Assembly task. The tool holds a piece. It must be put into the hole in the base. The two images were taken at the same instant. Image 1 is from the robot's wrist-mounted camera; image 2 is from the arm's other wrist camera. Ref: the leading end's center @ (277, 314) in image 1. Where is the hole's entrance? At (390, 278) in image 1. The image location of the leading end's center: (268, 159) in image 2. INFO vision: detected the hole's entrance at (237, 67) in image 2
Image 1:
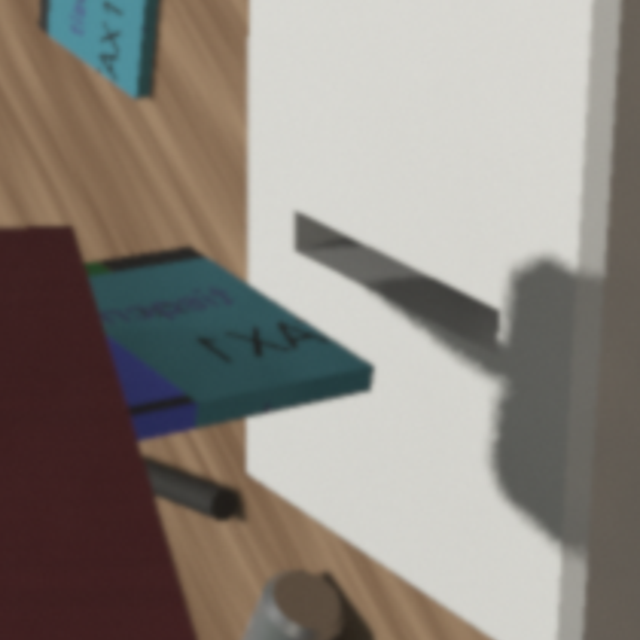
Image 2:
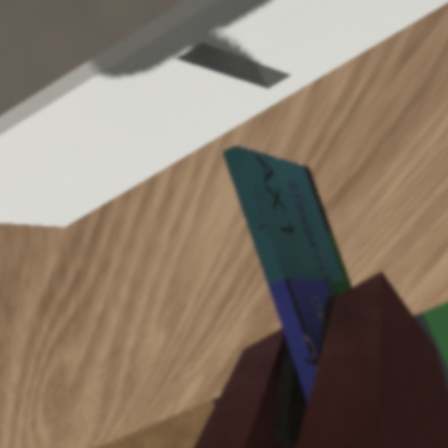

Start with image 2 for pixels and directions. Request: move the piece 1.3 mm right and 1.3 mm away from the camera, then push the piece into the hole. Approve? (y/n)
No. Swing the piece's tail end 5° right, pivoting on its leading end. Turn it 3° counterclockwise, as seen from its tail end. Then make that move, and slide it straight in.
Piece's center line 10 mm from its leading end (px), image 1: (173, 333)
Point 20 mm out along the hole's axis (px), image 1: (192, 336)
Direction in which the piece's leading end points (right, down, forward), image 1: [0.85, -0.08, 0.52]
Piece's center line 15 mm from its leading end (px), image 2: (308, 273)
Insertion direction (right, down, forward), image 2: [-0.42, -0.88, 0.22]
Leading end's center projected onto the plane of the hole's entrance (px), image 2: (227, 68)
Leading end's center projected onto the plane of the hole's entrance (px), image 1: (404, 277)
